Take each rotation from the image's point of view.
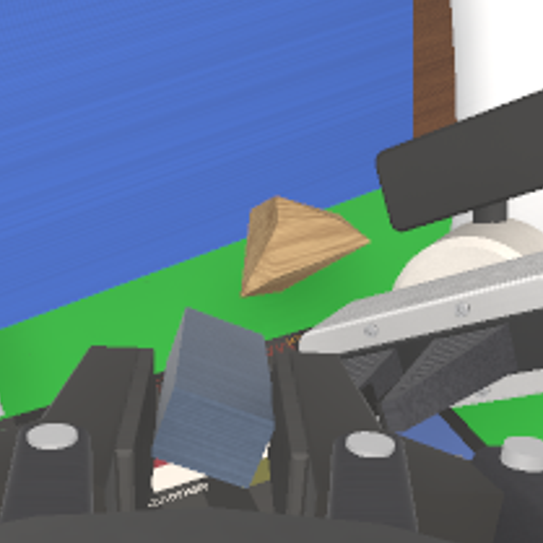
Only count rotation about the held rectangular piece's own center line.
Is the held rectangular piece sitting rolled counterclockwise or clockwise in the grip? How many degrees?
clockwise, 18.8 deg
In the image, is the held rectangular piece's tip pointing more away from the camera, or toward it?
away
